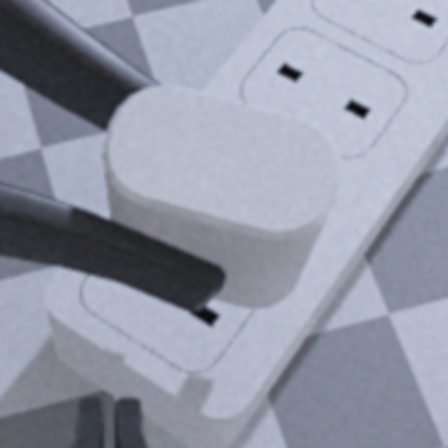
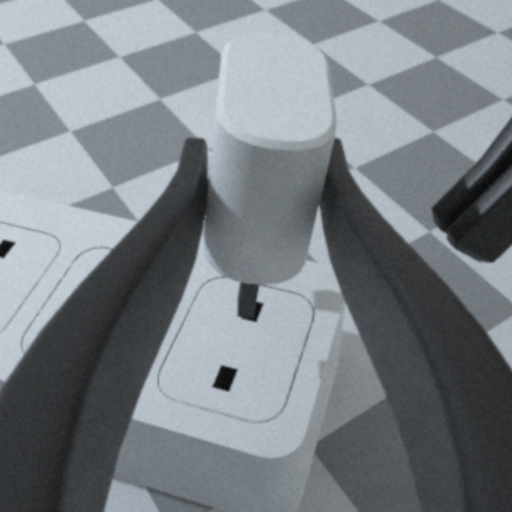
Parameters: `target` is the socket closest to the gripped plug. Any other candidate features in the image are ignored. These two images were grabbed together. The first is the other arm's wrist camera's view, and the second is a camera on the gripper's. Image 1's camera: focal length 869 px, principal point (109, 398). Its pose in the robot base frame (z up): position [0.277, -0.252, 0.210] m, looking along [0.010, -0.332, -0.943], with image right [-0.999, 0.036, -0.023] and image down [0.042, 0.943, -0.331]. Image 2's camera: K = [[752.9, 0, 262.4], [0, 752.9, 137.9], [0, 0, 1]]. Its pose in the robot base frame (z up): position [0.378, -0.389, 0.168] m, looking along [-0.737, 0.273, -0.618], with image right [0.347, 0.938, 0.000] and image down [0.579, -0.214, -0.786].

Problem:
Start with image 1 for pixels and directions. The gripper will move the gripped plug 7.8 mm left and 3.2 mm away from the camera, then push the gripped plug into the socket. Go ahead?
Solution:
No. Tilt the gripped plug's back end 7 degrees away from the camera, pivoting on its tip. Turn it 17 degrees clockwise, as seen from its back end. Then make that move, and guide it straight in.
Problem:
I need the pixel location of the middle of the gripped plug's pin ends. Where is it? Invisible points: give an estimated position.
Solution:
(203, 276)
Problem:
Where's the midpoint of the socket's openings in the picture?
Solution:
(170, 292)
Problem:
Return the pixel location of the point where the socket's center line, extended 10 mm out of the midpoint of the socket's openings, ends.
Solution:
(171, 274)
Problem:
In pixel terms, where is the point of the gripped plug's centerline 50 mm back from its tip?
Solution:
(218, 180)
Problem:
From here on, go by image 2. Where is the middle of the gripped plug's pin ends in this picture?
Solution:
(246, 274)
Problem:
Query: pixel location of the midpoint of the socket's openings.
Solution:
(239, 343)
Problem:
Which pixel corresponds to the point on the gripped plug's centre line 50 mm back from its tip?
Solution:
(271, 116)
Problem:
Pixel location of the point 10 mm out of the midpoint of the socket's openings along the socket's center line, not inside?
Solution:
(238, 318)
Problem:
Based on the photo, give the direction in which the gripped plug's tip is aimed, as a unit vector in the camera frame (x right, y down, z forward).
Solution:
[-0.12, 0.79, 0.61]
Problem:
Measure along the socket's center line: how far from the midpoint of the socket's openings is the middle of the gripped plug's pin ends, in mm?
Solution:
17.2 mm
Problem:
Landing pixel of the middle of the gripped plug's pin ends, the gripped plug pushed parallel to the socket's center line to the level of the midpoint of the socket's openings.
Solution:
(246, 317)
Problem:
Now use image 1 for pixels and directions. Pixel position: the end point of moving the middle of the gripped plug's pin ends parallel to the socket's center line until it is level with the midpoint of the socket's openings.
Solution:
(198, 307)
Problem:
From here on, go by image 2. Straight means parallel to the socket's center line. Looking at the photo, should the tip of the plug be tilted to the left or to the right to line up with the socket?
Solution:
To the right.
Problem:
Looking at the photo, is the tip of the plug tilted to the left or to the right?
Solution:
To the left.
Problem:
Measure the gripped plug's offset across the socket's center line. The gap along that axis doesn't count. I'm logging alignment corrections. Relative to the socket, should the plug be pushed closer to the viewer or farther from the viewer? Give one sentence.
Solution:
It should be pushed closer to the viewer.
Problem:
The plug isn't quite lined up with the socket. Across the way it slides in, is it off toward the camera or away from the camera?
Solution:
away
